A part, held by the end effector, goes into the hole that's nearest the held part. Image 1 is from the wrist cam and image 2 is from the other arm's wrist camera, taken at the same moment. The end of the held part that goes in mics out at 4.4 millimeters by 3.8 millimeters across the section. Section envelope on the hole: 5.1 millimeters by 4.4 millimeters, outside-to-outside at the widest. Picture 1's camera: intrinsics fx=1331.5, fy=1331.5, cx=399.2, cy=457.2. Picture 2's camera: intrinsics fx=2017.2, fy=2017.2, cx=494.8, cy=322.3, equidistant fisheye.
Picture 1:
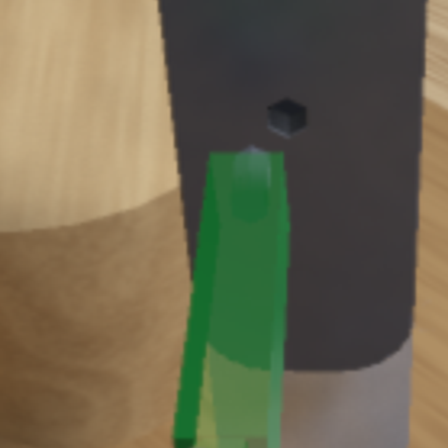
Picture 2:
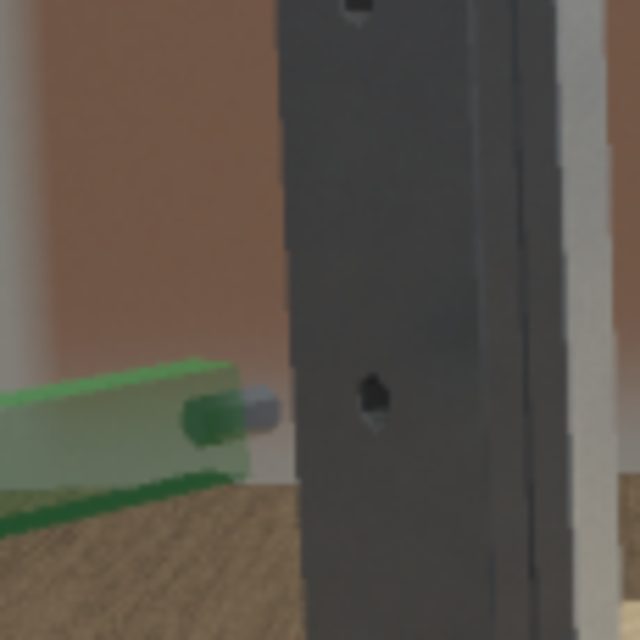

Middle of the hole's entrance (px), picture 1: (287, 117)
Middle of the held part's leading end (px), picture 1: (253, 161)
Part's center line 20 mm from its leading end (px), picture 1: (242, 284)
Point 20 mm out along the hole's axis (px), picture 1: (279, 224)
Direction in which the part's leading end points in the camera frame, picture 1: [-0.02, -0.77, 0.64]
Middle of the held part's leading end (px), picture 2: (269, 408)
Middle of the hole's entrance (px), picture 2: (373, 401)
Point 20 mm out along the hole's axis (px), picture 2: (183, 431)
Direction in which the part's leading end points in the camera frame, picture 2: [0.76, -0.15, 0.63]
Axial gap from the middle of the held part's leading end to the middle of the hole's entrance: 9.0 mm
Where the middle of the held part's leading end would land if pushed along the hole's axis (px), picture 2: (351, 395)
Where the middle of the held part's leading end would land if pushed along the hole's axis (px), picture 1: (258, 115)

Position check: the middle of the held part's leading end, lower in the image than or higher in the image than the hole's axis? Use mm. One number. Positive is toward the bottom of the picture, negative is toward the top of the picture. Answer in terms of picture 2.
-0.9

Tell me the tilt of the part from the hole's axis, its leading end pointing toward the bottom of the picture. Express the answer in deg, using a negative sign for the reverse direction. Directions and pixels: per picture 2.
-3

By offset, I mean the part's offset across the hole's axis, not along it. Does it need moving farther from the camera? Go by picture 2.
No.

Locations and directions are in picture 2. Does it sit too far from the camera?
Yes.

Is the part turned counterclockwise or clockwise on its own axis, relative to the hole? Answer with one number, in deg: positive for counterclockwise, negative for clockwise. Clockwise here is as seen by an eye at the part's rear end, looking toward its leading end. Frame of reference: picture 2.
2
